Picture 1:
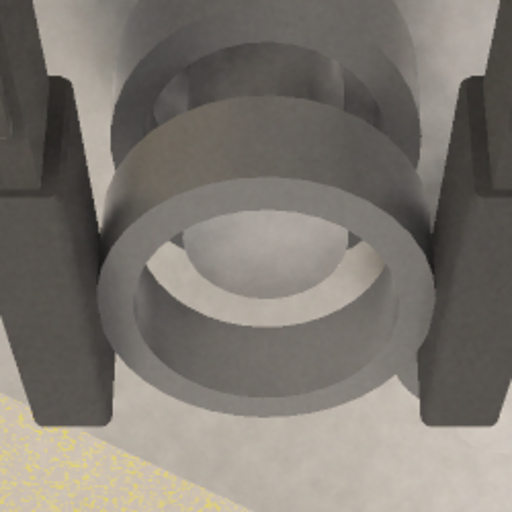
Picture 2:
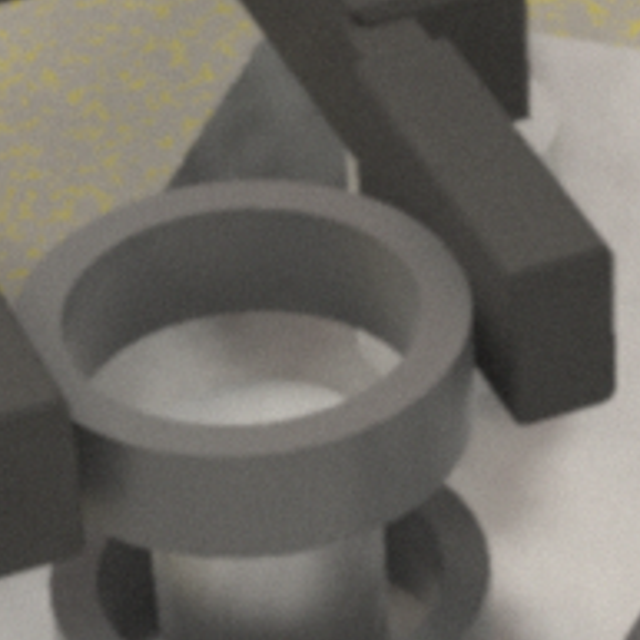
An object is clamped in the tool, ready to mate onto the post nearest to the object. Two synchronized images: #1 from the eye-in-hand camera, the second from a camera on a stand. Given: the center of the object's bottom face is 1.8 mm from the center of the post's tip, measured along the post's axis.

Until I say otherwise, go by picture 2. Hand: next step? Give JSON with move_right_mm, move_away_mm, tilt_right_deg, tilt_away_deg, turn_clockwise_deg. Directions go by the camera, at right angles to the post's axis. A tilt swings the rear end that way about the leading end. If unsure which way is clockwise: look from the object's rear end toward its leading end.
{"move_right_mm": 0.6, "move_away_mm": -2.0, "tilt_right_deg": 0, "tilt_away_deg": 0, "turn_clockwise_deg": 0}
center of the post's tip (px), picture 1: (265, 239)
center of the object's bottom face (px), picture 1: (266, 238)
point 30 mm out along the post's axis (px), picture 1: (265, 464)
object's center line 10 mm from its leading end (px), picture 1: (266, 310)
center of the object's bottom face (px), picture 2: (250, 418)
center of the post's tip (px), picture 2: (260, 450)
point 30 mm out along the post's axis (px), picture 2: (236, 142)
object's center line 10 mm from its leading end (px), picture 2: (242, 318)
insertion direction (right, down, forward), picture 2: [0.01, 0.75, 0.66]
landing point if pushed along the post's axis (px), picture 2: (251, 436)
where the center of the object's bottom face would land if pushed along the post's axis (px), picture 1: (266, 225)

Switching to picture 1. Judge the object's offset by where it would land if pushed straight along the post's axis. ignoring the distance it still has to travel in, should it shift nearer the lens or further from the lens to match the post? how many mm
further from the lens, 2 mm

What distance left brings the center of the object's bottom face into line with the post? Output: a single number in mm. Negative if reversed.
0

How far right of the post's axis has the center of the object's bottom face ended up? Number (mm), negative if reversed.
0
